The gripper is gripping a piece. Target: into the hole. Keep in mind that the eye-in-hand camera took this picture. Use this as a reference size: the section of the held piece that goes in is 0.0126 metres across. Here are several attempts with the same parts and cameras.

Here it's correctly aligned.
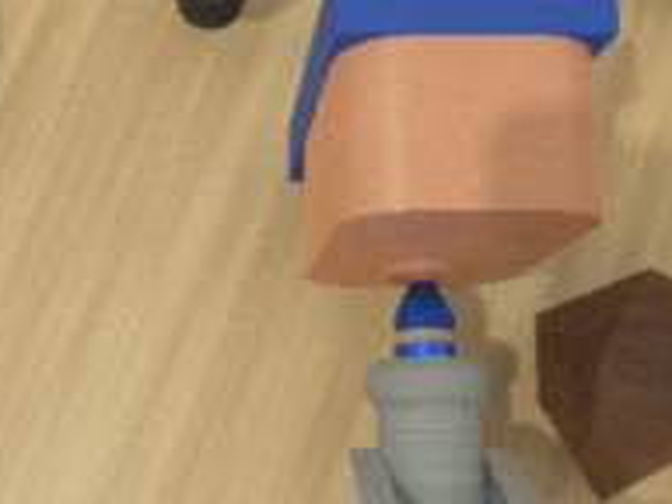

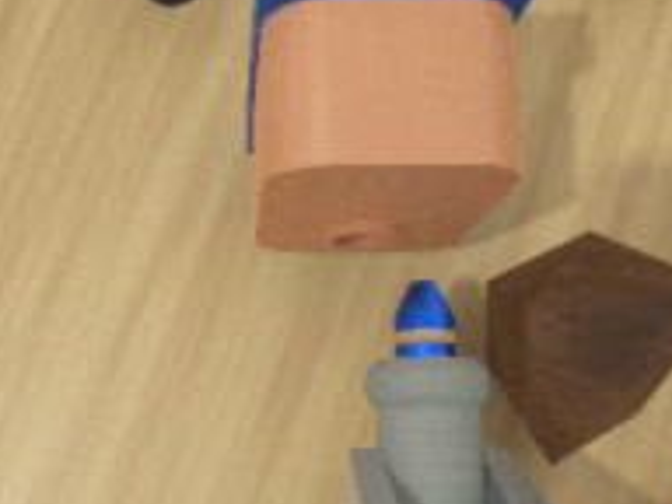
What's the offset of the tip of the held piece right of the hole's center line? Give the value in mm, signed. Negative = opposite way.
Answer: 11.9
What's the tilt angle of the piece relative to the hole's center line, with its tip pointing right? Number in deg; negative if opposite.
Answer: 0
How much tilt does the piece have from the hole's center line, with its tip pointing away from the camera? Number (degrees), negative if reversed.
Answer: 0

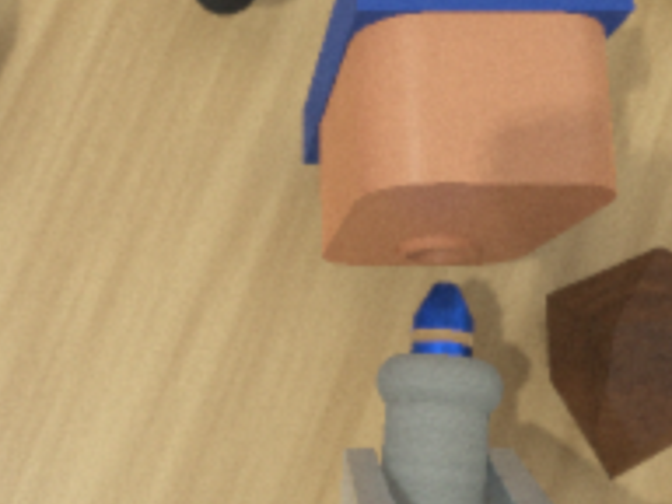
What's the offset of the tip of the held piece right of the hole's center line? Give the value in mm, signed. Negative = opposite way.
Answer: 1.6
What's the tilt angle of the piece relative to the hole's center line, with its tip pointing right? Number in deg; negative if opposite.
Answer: 6
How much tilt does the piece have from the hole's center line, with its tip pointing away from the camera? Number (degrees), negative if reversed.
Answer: 4

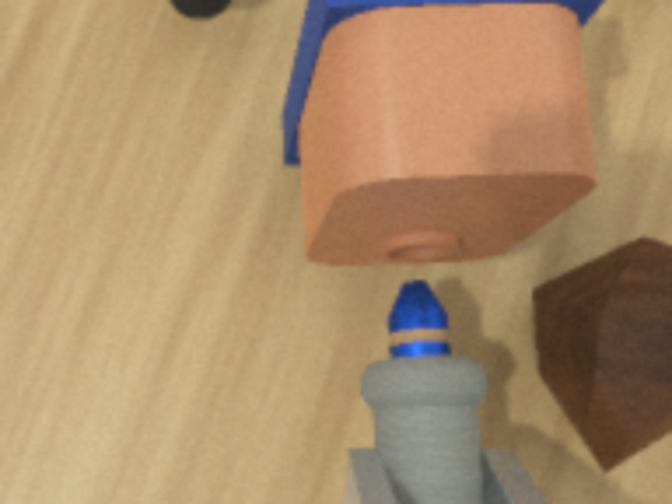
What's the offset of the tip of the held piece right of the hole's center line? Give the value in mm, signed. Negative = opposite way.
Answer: -1.6
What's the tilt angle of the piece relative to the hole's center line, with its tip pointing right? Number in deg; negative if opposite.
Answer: 0
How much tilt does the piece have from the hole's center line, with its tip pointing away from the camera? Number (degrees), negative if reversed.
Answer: 0
